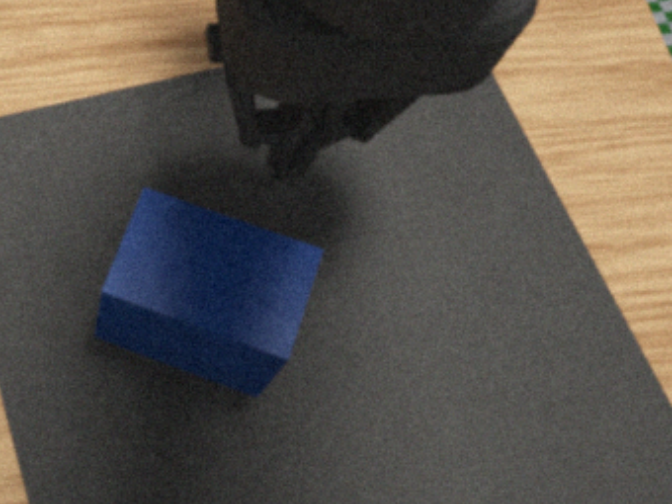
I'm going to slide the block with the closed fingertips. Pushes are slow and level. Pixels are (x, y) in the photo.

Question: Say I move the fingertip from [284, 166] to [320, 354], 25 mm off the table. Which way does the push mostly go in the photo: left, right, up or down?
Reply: down

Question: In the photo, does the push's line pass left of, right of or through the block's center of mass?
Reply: Right of it

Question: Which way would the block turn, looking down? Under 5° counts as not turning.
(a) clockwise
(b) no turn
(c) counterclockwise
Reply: a
